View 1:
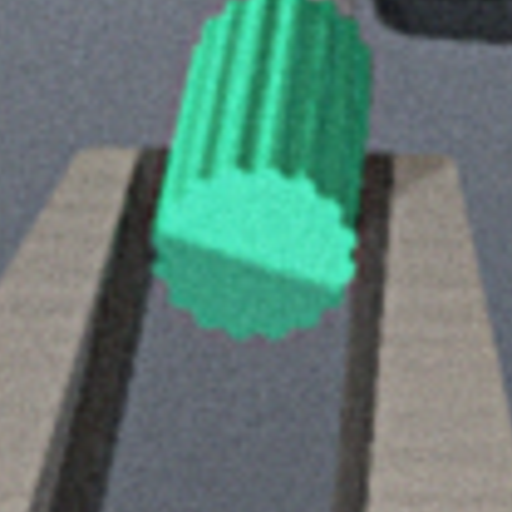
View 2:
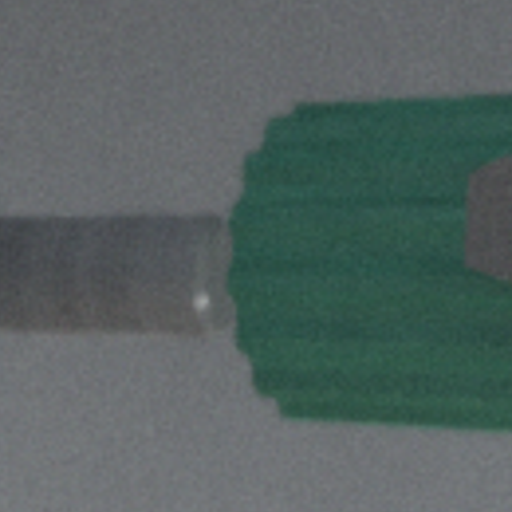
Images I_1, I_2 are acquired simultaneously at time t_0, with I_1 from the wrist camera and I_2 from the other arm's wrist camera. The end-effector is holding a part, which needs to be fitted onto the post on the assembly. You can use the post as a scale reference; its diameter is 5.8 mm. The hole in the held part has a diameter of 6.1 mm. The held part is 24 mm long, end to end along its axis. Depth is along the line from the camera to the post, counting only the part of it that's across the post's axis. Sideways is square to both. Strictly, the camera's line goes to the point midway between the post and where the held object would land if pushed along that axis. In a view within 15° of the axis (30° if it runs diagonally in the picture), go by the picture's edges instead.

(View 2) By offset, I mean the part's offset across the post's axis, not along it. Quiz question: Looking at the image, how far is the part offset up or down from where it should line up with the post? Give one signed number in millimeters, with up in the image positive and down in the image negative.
+0.7 mm
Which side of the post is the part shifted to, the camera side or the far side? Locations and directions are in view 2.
The far side, 1.3 mm.
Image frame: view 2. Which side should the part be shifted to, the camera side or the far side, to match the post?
The camera side, 1.3 mm.
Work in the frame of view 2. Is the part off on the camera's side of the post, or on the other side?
the other side
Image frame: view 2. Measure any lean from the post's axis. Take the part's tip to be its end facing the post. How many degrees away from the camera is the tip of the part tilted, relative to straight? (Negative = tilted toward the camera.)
10°
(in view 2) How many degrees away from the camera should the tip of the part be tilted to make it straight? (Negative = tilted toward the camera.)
-10°
